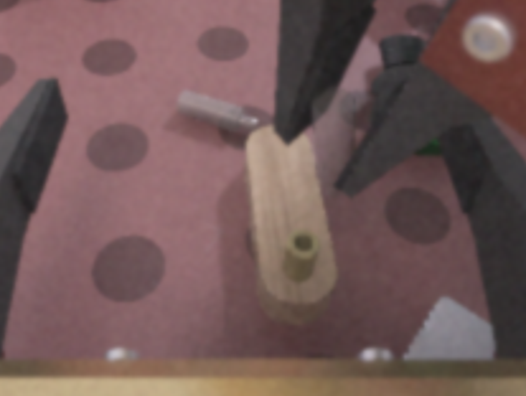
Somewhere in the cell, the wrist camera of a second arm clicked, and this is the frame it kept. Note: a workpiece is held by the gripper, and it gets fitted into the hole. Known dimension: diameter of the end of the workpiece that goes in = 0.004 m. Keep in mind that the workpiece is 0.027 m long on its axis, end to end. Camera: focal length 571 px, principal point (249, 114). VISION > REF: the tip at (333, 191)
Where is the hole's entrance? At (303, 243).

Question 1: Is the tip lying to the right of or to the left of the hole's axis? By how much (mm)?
4 mm right
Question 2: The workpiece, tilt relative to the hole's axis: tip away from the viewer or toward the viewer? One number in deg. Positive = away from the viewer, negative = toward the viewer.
-5
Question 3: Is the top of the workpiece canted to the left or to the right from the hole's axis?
Left
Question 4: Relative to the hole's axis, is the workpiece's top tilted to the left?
Yes
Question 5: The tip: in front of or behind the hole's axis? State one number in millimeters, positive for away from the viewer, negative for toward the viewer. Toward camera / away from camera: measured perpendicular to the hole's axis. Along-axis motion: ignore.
8
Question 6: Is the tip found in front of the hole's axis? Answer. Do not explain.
No
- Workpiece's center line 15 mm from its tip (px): (333, 144)
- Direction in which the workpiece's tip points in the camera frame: [0.10, 0.74, 0.66]
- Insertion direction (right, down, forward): [-0.04, 0.66, 0.75]
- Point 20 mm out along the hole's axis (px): (314, 195)
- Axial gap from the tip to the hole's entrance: 12 mm
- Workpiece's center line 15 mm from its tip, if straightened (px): (345, 151)
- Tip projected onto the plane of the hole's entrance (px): (326, 218)
